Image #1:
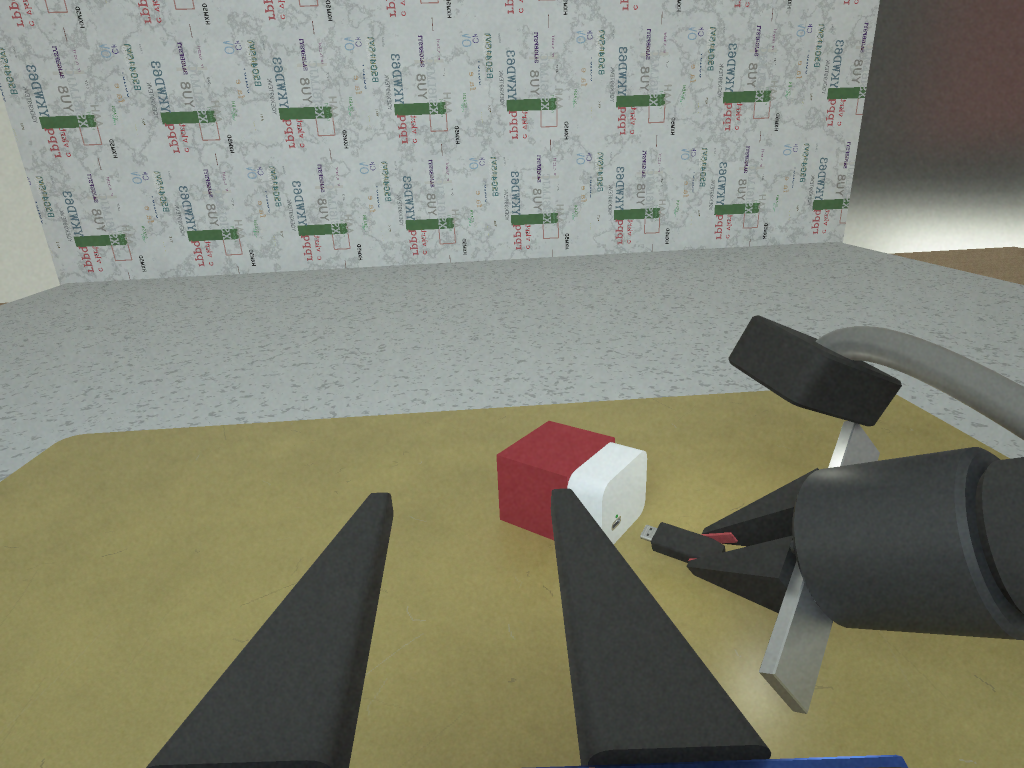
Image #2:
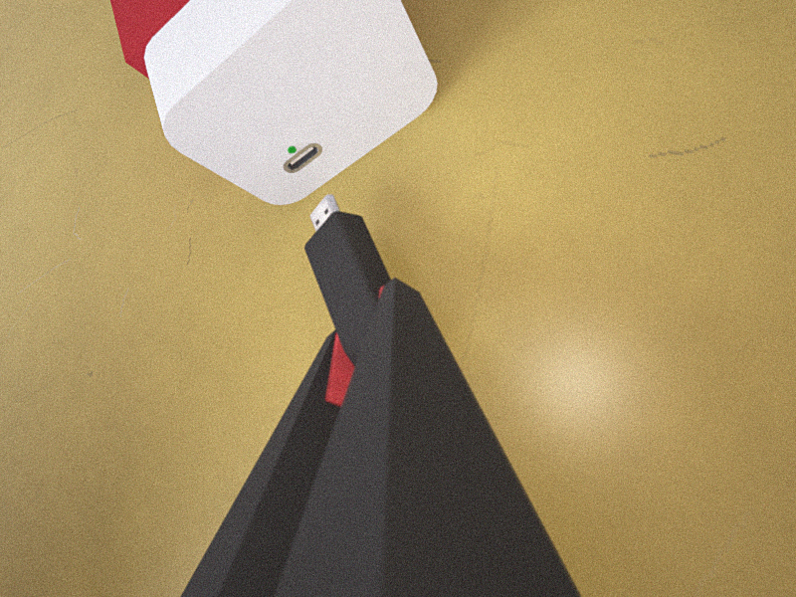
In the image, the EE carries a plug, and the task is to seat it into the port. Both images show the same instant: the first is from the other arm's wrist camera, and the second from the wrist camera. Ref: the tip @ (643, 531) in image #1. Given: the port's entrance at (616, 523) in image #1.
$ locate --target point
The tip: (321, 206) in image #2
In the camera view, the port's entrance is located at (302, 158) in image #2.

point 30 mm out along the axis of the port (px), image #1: (672, 542)
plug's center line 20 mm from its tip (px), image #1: (682, 544)
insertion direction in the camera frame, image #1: [-0.81, -0.18, 0.56]
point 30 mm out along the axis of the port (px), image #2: (346, 263)
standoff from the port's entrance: 14.8 mm
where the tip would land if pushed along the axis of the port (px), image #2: (301, 157)
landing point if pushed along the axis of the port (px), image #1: (616, 522)
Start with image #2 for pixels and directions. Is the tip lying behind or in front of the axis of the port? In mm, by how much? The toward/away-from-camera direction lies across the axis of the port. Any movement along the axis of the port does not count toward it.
0.6 mm in front
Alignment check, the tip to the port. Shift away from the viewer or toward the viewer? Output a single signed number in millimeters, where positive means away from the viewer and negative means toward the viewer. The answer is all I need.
0.6
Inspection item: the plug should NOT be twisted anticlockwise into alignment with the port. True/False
True
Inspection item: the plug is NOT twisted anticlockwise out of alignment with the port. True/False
False
